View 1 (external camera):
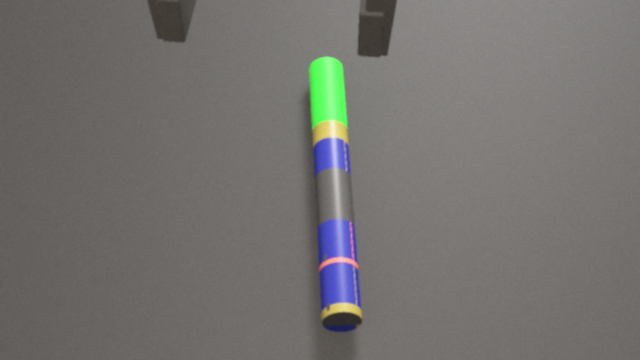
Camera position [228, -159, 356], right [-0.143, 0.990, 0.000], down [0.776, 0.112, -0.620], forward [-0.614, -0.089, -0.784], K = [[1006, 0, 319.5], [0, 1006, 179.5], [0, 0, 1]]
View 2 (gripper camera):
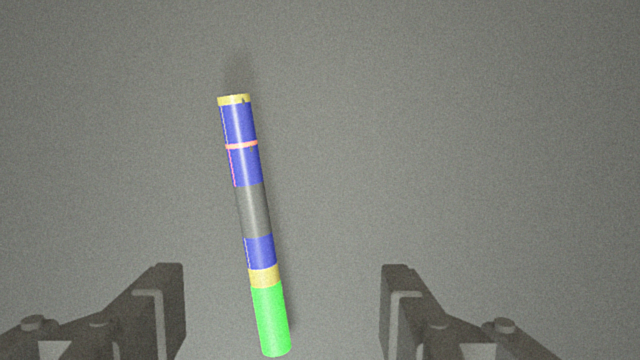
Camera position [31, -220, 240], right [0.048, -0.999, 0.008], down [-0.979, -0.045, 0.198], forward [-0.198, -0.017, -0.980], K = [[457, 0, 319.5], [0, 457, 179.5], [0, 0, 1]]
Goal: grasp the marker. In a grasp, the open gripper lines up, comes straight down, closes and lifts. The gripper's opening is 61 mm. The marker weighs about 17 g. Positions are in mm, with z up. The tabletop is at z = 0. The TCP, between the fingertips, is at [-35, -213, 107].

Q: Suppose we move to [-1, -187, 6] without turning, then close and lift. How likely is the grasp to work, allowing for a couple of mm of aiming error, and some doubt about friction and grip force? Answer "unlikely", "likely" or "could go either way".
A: likely

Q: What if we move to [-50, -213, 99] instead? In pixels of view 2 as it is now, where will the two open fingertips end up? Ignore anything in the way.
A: [192, 332] and [373, 333]
